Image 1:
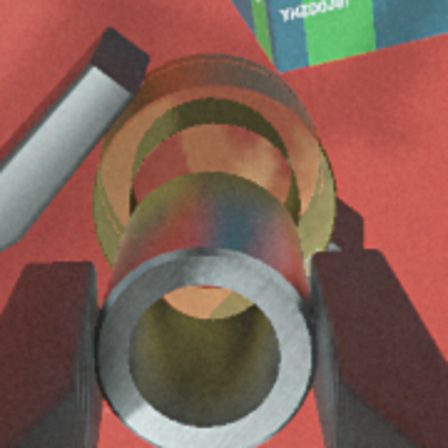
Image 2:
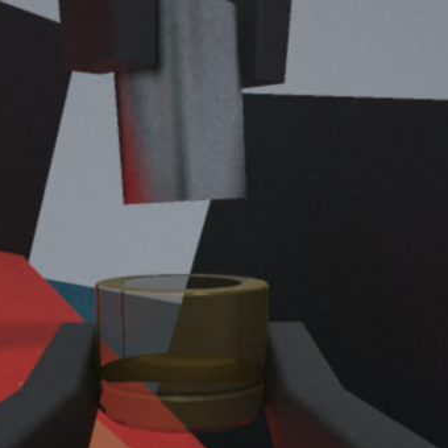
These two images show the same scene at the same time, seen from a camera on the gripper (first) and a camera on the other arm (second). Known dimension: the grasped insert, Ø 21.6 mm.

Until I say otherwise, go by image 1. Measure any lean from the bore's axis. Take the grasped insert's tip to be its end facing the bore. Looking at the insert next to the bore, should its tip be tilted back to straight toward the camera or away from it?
Its tip should be tilted back toward the camera.
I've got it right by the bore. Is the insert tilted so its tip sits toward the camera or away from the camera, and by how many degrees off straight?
Tip away from the camera, 2°
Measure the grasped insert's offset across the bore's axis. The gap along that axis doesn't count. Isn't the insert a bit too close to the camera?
No
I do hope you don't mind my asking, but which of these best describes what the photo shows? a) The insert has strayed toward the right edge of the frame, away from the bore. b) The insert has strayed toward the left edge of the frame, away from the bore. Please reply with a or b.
b
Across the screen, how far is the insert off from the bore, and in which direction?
1.1 mm to the left
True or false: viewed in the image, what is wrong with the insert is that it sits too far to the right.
False
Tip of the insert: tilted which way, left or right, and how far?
3° to the right
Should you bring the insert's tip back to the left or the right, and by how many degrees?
The left, 3°
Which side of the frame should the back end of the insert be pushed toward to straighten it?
Right
